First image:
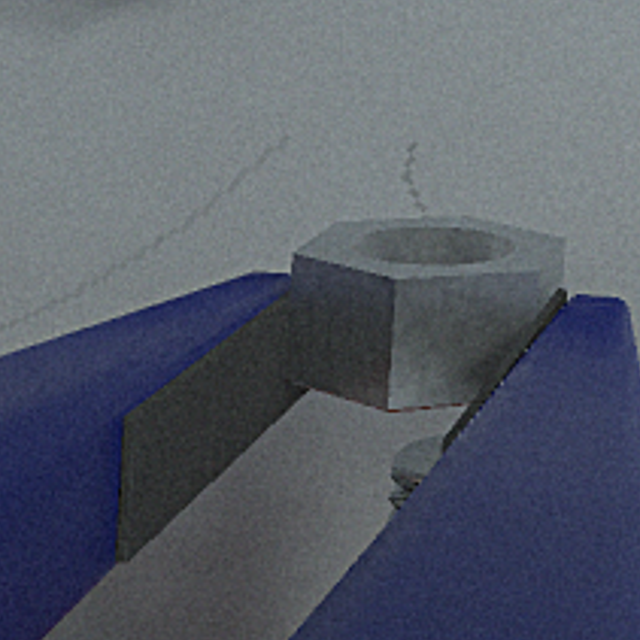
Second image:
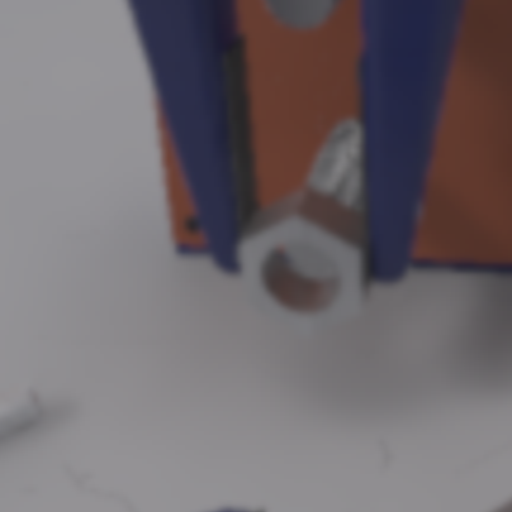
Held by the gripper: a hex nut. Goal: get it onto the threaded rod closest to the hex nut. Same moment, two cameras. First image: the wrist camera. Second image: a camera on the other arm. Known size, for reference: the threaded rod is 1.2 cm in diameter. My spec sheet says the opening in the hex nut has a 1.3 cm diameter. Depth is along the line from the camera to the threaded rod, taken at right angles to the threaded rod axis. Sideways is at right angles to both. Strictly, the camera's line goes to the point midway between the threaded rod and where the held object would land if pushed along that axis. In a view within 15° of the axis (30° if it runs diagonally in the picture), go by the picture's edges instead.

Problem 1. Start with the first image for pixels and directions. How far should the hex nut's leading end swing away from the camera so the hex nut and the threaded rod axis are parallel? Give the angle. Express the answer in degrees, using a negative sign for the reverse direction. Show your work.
If it were straight, the hex nut would be seen about 73° from end-on
It's seen about 73° from end-on
Its rear end leans 73 - 73 = 0°
=> 0
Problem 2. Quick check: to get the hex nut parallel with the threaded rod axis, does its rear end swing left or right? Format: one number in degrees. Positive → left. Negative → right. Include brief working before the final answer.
Leading end at x=426, y=370
10 mm back along its center line: x=433, y=247
If it were straight, that would be at x=433, y=247
The difference has a component of 0.1 px right
At about 12.78 px/mm, that's 0.1 / 12.78 = 0.0 mm
Its rear end leans asin(0.0 / 10) = 0° that way
=> 0
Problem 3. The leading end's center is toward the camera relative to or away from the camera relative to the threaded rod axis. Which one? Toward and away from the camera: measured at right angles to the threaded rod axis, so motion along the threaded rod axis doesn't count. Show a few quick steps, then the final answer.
The first image: leading end at x=426, y=370, threaded rod at x=463, y=455
The second image: leading end at x=315, y=244, threaded rod at x=314, y=243
Let g be the gap along the axis, d the offset away from the first image's camera, and s the offset to the right in the first image
s ≈ -3.4 mm
In the first image it looks 6.5 mm out along the axis: 0.94 g + 0.33 d = 6.5
In the second image it looks 0.2 mm across the axis (right is positive): 0.6 d - 0.8 s = 0.2
Solving: g = 8.4 mm, d = -4.2 mm
=> toward
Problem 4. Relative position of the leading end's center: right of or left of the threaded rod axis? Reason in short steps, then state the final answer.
Leading end at x=426, y=370, threaded rod at x=463, y=455
Gap along the axis ≈ 8.4 mm
Pushed straight on, it lands at x=419, y=473
Its miss has a component of 43.1 px left
Scale that way ≈ 12.54 px/mm
Offset = 43.1 / 12.54 = 3.4 mm
=> left
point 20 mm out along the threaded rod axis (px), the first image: x=478, y=216
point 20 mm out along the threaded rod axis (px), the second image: x=286, y=309
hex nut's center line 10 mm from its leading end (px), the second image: x=301, y=277
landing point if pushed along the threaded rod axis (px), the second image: x=326, y=219
